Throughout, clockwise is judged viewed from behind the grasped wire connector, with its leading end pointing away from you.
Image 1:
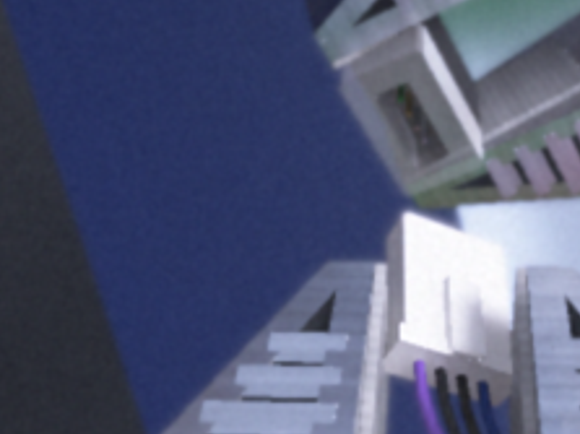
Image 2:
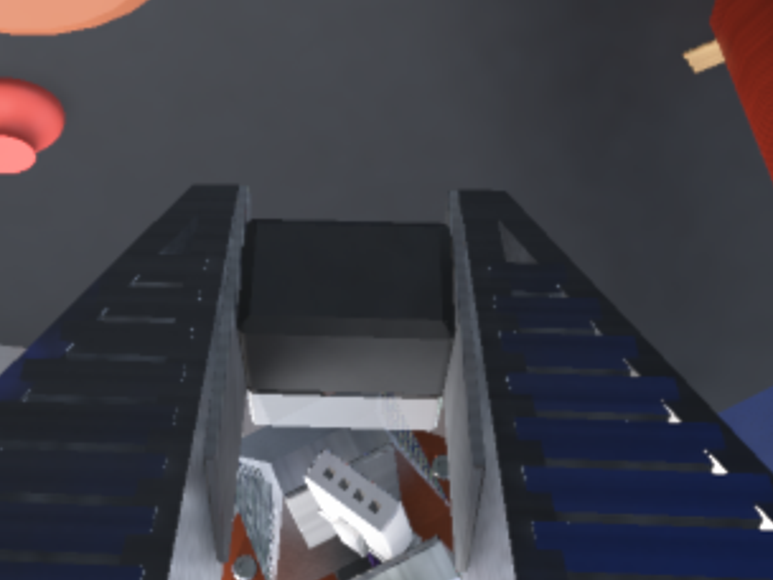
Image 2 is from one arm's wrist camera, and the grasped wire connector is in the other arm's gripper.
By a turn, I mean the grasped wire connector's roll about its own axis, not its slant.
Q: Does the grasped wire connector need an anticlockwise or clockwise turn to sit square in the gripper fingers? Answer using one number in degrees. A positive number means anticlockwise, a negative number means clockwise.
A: +28
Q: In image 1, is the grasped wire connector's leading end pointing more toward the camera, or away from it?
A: away
